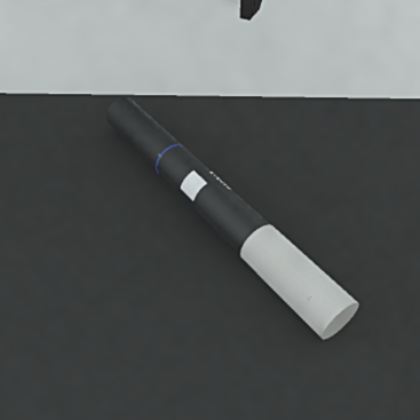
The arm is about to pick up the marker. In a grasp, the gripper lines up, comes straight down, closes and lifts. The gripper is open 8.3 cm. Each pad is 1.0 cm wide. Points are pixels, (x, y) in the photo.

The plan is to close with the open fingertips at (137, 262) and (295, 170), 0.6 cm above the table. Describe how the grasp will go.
It's held firmly, and lifts cleanly.
